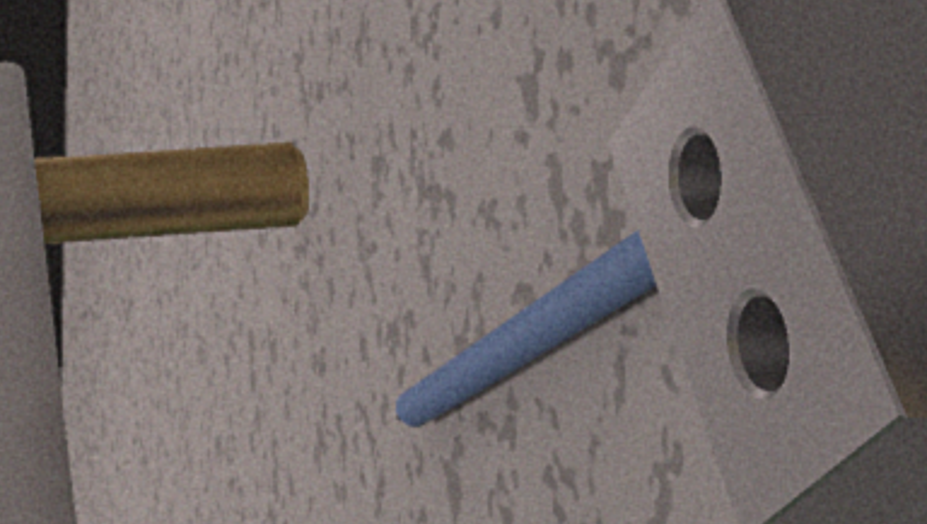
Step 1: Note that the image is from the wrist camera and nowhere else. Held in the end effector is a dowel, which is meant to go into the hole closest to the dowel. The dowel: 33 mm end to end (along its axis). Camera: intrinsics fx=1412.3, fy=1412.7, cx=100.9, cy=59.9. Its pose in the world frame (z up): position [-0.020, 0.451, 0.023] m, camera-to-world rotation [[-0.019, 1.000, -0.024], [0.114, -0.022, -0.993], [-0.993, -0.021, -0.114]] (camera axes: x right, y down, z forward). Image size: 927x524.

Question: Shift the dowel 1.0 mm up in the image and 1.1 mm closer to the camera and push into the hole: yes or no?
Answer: No. That move goes the wrong way. Tilt the dowel's tail end 5° up in the image and 5° closer to the camera, pivoting on its tip. Move the dowel 1.0 mm up in the image and 1.1 mm farther from the camera. Then slide it straight in.
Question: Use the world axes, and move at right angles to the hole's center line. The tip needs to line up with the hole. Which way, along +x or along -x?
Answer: -x
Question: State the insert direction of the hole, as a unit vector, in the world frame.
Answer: [0.00, 0.00, -1.00]
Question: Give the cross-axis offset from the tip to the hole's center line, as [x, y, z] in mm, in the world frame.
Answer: [-0.9, -1.1, 0.0]
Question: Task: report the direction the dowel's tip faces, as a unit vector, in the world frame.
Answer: [-0.08, 0.08, -0.99]
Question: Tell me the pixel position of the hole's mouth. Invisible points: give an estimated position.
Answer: (693, 176)
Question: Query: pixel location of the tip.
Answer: (303, 183)
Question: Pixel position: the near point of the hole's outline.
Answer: (717, 176)
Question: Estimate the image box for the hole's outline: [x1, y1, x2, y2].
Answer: [671, 133, 717, 219]
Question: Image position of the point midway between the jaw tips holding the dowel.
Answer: (5, 161)
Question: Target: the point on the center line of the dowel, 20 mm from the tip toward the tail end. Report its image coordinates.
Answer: (64, 199)
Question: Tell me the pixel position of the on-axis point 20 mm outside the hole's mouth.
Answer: (472, 173)
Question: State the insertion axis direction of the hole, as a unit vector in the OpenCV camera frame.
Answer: [0.99, 0.02, 0.11]
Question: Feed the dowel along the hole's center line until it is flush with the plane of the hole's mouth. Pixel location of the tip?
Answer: (700, 187)
